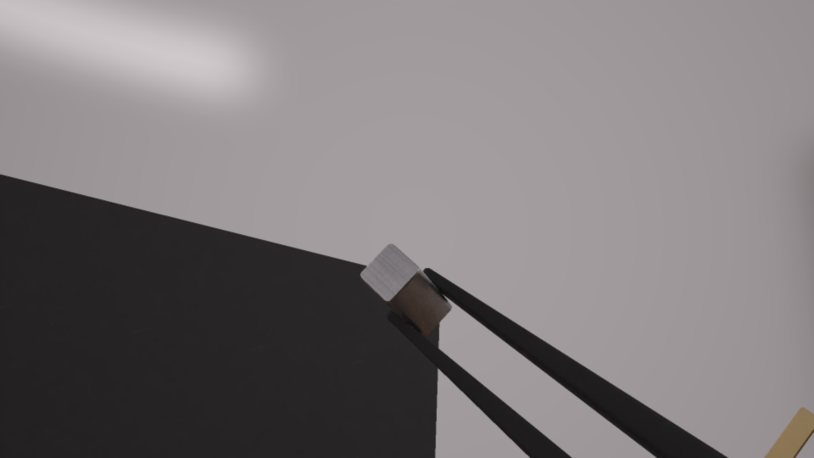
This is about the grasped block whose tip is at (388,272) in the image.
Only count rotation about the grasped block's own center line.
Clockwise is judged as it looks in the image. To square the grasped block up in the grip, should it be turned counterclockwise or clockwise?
Counterclockwise

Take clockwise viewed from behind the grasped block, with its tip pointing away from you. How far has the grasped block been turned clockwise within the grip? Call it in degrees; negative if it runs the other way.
-4

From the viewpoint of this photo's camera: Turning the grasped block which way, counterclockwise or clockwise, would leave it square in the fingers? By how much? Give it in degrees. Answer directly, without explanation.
Counterclockwise, 4°
